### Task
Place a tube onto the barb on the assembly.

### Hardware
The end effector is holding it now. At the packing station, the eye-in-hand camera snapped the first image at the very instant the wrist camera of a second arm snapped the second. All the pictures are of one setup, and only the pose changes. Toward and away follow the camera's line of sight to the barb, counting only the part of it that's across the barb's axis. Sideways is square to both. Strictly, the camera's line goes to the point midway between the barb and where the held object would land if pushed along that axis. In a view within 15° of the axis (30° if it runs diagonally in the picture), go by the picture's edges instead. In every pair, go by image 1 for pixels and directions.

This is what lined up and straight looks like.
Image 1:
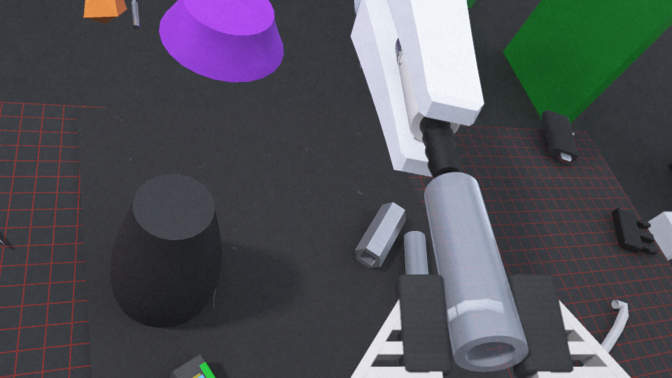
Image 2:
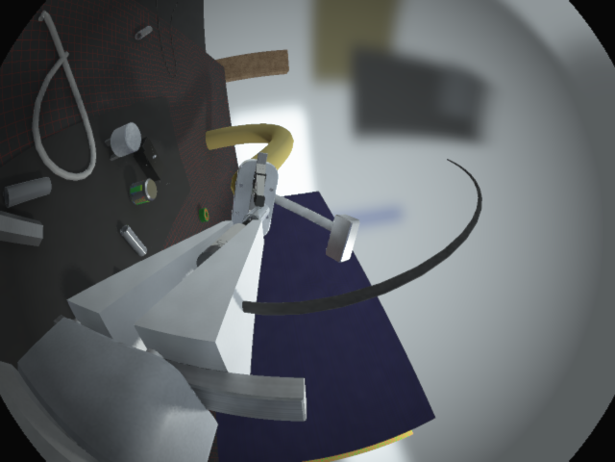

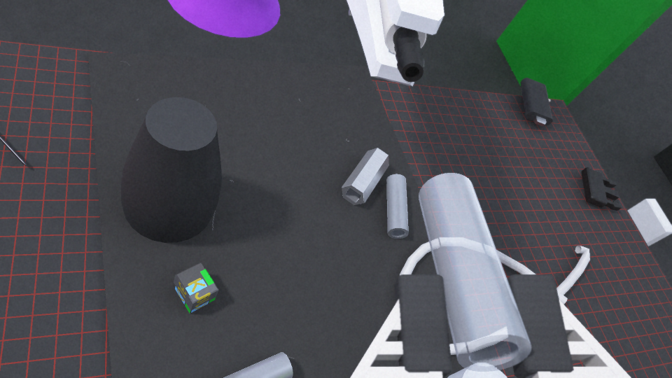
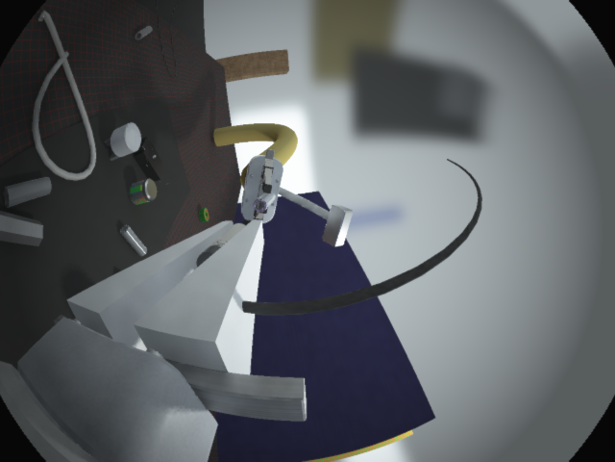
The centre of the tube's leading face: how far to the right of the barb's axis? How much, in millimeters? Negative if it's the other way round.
3
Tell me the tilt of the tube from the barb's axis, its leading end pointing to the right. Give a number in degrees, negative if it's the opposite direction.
-3
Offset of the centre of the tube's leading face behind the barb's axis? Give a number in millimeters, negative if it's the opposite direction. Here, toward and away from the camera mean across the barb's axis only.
5
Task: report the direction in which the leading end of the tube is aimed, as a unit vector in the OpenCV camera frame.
[-0.04, -0.68, 0.73]

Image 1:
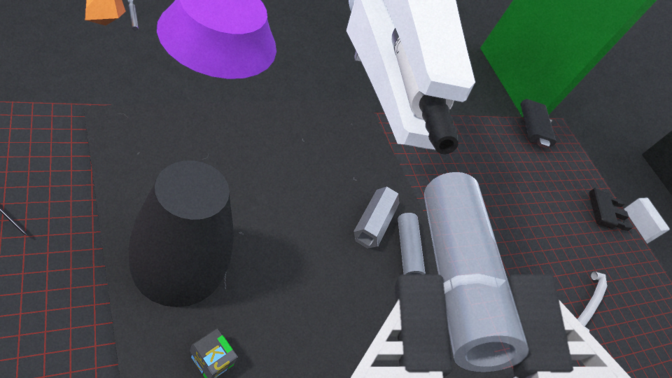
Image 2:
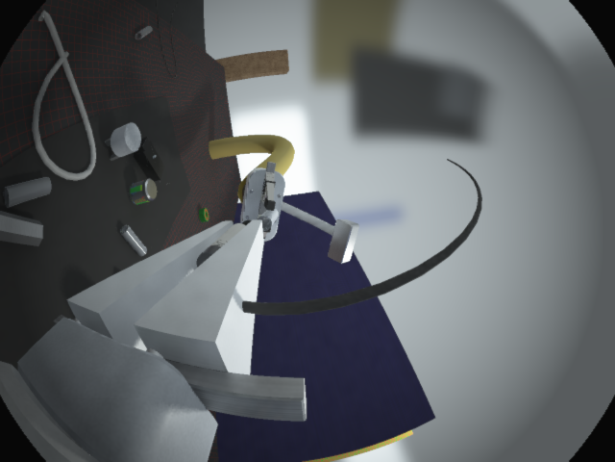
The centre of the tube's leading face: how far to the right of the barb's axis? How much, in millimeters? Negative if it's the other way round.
-3
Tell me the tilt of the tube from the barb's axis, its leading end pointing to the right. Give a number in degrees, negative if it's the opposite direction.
3
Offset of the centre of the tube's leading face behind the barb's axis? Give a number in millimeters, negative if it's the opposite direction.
-9
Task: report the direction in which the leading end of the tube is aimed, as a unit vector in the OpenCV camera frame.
[0.00, -0.69, 0.73]

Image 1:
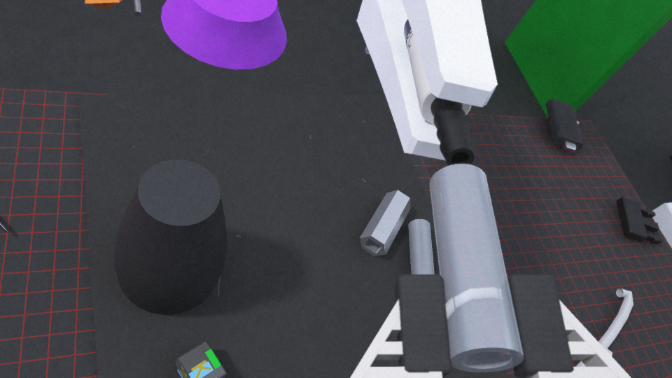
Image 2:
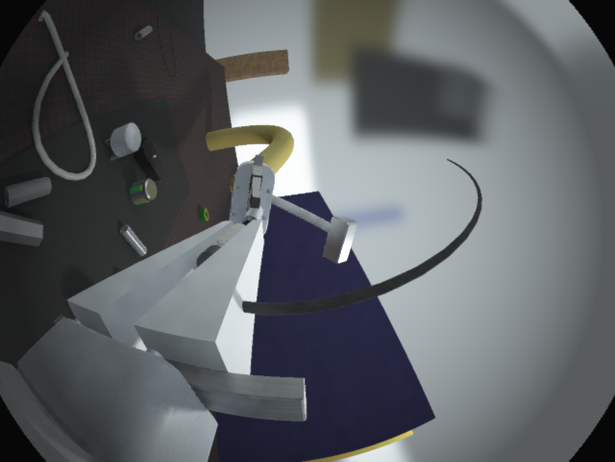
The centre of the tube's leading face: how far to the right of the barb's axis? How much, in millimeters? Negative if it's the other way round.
-2
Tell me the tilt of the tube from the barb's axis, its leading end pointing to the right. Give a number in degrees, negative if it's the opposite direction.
4
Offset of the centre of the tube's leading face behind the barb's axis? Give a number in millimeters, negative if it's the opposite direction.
0
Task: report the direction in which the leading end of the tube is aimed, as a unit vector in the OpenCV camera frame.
[0.03, -0.79, 0.62]

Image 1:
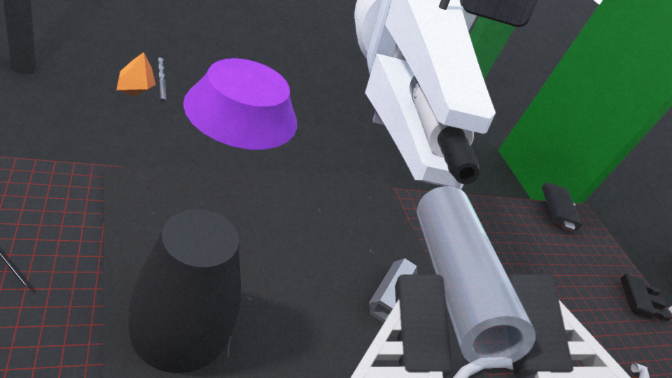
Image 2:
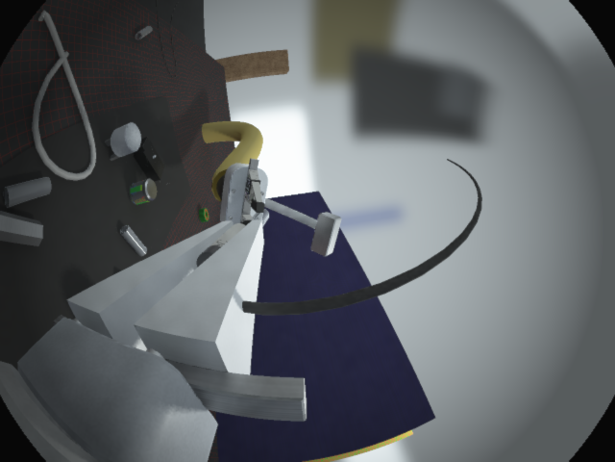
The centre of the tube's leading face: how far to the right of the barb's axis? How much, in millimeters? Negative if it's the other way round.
-10
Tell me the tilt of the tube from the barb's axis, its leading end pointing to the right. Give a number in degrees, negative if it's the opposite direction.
-2
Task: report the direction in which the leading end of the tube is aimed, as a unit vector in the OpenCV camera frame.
[-0.05, -0.53, 0.85]

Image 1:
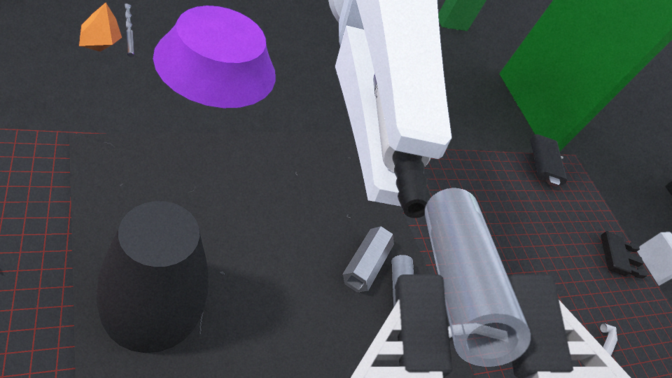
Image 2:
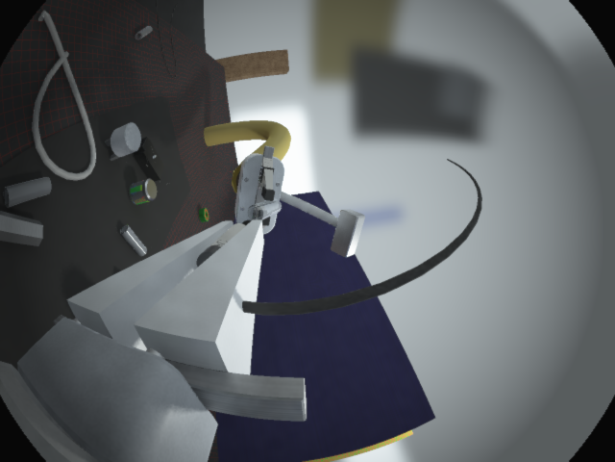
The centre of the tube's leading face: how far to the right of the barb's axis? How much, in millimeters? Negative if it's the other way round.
9
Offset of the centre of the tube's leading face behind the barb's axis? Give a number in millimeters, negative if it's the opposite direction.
-1
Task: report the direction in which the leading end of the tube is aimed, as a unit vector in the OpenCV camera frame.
[0.03, -0.51, 0.86]
